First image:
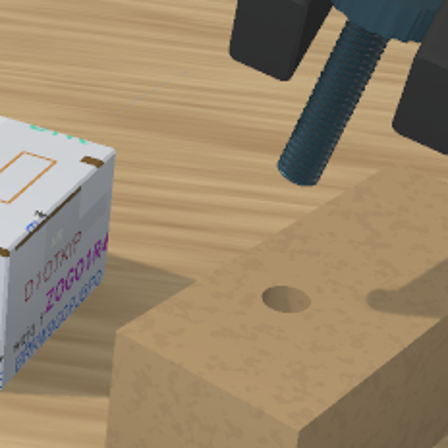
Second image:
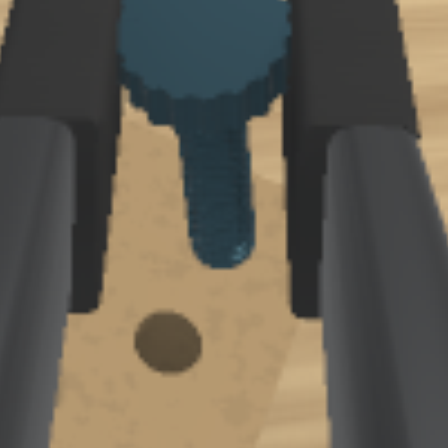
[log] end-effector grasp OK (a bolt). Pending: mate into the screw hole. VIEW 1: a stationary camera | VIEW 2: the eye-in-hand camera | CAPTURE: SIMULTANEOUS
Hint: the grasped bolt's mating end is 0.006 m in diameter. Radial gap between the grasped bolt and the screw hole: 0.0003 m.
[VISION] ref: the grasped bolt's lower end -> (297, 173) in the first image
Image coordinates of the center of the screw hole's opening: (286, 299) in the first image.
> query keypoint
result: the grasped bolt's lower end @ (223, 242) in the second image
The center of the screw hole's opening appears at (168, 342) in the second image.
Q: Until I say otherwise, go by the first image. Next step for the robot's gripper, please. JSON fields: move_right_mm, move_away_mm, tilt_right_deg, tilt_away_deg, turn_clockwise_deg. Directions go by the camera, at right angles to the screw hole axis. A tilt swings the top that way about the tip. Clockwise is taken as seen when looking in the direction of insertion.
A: {"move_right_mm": 0.9, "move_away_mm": -1.1, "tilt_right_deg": -16, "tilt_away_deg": 3, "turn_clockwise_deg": 0}
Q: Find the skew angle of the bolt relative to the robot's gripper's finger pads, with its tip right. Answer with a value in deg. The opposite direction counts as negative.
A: -5
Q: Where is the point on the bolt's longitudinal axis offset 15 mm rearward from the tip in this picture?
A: (343, 80)
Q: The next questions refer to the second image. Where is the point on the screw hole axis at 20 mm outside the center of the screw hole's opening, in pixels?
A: (214, 222)
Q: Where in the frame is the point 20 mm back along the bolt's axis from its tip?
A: (210, 105)
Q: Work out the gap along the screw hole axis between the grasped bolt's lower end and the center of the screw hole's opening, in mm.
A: 18.5 mm
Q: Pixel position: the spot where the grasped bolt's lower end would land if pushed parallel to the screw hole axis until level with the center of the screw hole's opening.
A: (179, 352)
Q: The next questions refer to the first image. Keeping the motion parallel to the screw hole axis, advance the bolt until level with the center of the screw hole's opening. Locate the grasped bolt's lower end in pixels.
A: (280, 293)
